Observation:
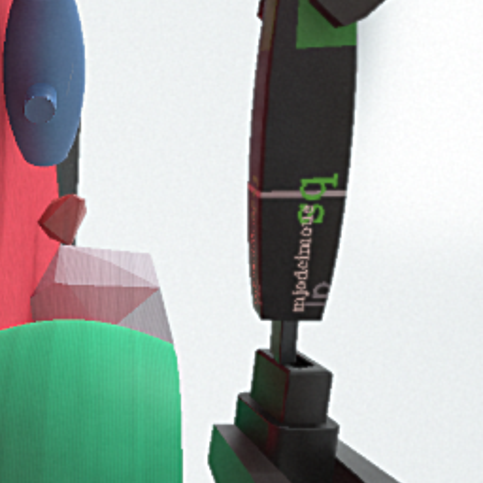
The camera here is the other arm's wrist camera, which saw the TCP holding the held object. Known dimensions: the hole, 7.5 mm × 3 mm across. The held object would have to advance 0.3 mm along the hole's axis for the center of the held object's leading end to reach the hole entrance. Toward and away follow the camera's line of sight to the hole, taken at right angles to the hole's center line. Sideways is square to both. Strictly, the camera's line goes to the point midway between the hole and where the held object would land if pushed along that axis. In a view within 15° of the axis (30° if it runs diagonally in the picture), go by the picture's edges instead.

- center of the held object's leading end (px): (283, 356)
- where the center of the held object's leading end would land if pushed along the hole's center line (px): (282, 359)
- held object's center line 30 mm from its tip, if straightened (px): (316, 103)
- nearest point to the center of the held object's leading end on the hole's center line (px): (293, 356)

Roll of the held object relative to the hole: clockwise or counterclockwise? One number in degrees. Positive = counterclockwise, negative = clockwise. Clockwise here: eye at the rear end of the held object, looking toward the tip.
-13.3

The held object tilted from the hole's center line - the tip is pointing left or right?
right

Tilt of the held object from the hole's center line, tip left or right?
right

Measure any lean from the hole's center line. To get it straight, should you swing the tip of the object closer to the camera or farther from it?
closer

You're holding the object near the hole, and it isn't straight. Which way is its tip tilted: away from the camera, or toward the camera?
away
